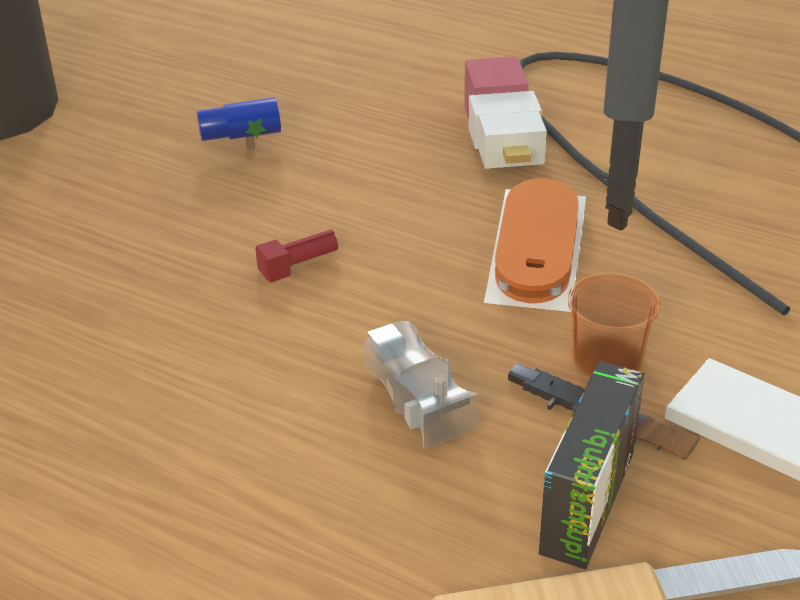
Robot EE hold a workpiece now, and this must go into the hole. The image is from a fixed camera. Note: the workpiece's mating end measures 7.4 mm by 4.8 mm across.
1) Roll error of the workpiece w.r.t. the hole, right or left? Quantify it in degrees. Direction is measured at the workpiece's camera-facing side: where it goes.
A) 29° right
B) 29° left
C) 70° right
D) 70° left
B
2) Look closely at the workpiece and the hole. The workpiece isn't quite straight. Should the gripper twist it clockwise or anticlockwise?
anticlockwise
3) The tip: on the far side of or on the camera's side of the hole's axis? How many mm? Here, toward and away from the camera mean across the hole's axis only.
camera's side, 5.9 mm
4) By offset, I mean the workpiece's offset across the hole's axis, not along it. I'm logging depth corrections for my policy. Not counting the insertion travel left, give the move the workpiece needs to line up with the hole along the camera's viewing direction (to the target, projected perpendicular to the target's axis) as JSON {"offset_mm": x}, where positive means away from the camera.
{"offset_mm": 5.9}
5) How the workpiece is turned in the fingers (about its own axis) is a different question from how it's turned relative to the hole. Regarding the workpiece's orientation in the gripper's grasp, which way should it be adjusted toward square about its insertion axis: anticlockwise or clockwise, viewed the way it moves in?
Anticlockwise
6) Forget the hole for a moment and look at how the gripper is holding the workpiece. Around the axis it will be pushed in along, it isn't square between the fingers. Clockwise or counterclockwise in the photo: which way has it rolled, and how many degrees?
clockwise, 29 degrees
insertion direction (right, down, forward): [0.05, 0.68, 0.73]
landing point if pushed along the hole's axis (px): [611, 278]
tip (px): [617, 224]
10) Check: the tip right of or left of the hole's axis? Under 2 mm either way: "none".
right
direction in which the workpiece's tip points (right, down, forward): [0.05, 0.68, 0.73]
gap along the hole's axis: 29.9 mm
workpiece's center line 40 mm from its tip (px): [626, 143]
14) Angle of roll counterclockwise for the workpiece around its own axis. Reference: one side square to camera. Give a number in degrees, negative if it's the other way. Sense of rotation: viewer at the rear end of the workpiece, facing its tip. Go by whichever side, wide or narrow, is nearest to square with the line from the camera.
-28
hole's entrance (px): [535, 262]
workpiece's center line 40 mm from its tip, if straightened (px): [626, 143]
